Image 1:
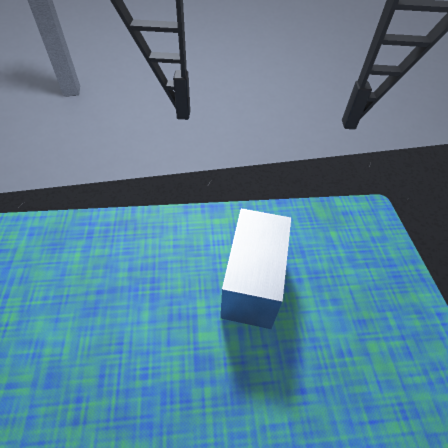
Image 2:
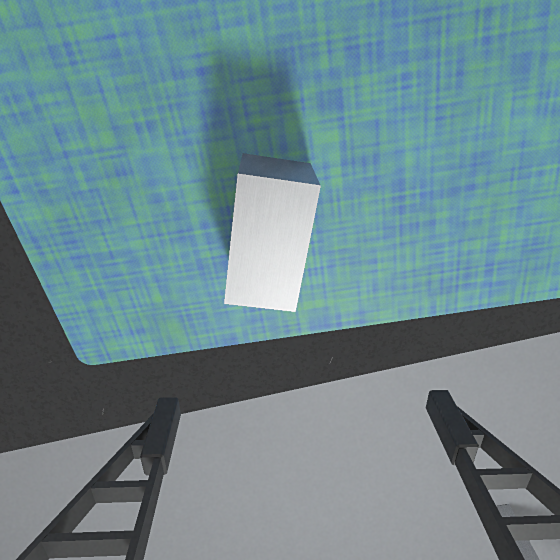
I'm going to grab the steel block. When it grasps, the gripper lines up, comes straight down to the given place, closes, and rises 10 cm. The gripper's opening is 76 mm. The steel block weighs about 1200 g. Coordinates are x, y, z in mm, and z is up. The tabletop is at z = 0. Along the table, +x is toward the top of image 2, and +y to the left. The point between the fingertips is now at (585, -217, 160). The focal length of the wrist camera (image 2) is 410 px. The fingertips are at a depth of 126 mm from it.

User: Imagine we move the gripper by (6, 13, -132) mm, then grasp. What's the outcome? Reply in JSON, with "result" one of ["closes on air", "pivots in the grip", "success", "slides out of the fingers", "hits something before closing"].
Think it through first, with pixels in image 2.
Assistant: Open fingertips: (197, 229) and (327, 227)
Their height above the table: 28 mm
Way in: clear.
The fingers overlap it by 23 mm from their tips.
Width at the pads: 43 mm
Once gripped, the pads press on it about 10° from head-on.
Weight: about 1200 g
Center of mass: (268, 231), 3 mm horizontally from the middle of where it's gripped
The pads can hold that.
Answer: {"result": "success"}

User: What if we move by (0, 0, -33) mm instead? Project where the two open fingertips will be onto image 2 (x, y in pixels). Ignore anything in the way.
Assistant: (195, 341) and (396, 336)

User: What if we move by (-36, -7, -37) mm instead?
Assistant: (222, 403) and (399, 398)

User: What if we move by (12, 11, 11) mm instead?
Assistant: (127, 402) and (409, 394)

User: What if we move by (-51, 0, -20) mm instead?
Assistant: (203, 462) and (388, 456)
